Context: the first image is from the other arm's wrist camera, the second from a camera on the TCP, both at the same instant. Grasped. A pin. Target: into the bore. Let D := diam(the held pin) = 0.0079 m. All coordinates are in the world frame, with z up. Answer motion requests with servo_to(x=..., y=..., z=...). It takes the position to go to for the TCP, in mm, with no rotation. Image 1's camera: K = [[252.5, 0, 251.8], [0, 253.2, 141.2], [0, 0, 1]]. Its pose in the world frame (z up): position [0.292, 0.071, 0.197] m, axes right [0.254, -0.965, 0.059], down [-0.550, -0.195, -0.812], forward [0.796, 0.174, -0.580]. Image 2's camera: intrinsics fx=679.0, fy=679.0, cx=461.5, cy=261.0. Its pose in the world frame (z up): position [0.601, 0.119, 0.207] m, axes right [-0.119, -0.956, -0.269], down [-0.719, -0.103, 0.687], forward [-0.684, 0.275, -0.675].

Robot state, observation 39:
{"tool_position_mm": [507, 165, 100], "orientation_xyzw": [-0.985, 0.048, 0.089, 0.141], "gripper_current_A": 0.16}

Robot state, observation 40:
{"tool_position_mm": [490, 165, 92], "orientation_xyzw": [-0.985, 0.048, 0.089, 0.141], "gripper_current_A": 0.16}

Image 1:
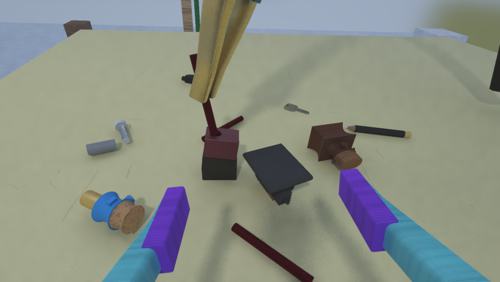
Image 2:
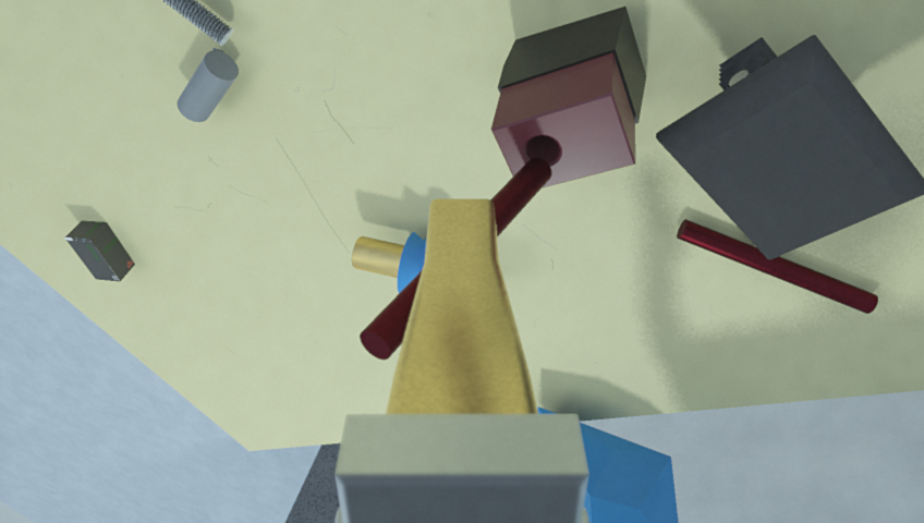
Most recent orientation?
[-0.985, 0.048, 0.089, 0.141]
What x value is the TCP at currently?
490 mm
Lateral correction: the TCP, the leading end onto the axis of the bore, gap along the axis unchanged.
servo_to(x=495, y=164, z=92)
